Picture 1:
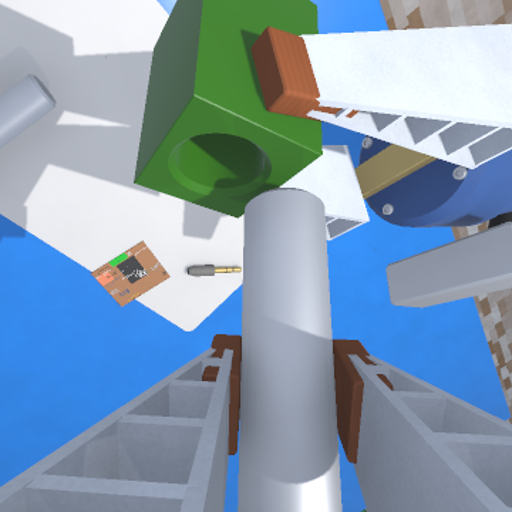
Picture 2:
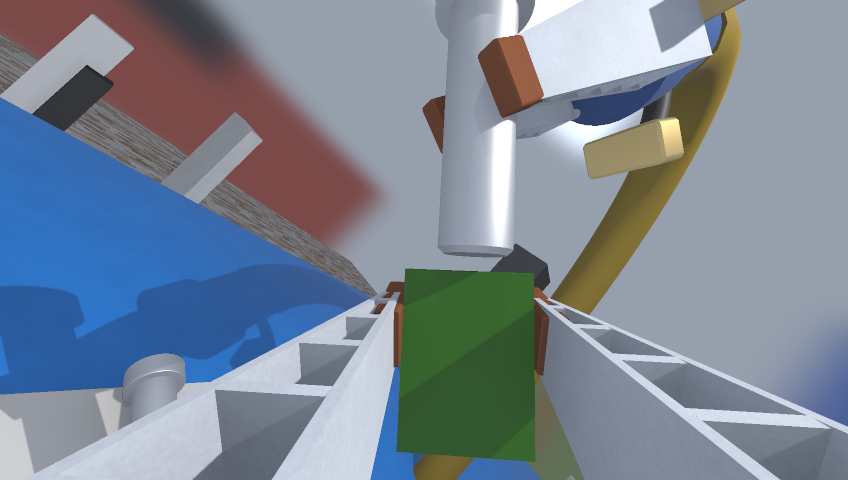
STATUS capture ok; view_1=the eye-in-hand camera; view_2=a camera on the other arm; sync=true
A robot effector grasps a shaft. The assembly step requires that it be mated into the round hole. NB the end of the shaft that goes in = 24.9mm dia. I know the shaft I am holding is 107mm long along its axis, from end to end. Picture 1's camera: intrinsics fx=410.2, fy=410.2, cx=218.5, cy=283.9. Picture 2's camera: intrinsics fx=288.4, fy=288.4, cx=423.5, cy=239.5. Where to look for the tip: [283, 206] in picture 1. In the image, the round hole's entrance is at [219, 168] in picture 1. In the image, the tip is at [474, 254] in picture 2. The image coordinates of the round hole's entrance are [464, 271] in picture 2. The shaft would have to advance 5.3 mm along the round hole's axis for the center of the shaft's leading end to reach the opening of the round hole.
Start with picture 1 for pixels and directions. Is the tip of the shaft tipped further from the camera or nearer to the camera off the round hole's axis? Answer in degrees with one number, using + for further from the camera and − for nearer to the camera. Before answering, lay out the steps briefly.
If it were straight, the shaft would be seen about 59° from end-on
It's seen about 59° from end-on
Its rear end leans 59 - 59 = 0°
So: 0
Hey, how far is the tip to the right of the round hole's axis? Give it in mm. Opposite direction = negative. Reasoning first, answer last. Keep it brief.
Tip at [283, 206], round hole at [219, 168]
Gap along the axis ≈ 5.3 mm
Pushed straight in, it lands at [283, 191]
Its miss has a component of 65.0 px to the right
Scale that way ≈ 3.25 px/mm
Offset = 65.0 / 3.25 = 20.0 mm
So: 20.0
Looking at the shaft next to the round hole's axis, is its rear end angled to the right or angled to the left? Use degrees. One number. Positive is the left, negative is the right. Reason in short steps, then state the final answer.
Tip at [283, 206]
50 mm back along its center line: [286, 365]
If it were straight, that would be at [283, 365]
The difference has a component of 3.0 px to the right
At about 3.69 px/mm, that's 3.0 / 3.69 = 0.8 mm
Its rear end leans asin(0.8 / 50) = 1° that way, so its tip points to the left
So: -1
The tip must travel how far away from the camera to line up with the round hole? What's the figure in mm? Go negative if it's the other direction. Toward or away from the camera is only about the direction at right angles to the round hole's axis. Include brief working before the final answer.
Picture 1: tip at [283, 206], round hole at [219, 168]
Picture 2: tip at [474, 254], round hole at [464, 271]
Let g be the gap along the axis, d the offset away from picture 1's camera, and s the offset to the right in picture 1
s ≈ 20.0 mm
In picture 1 it looks 10.0 mm out along the axis: 0.81 g + 0.58 d - 0.06 s = 10.0
In picture 2 it looks 3.0 mm across the axis (right is positive): -0.79 d + 0.62 s = 3.0
Solving: g = 5.3 mm, d = 11.9 mm
So: -11.9
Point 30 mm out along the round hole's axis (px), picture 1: [213, 261]
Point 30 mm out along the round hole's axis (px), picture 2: [466, 200]
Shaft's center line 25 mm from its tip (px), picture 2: [477, 182]
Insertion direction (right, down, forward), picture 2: [-0.04, 0.99, -0.12]
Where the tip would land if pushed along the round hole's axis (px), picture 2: [474, 270]
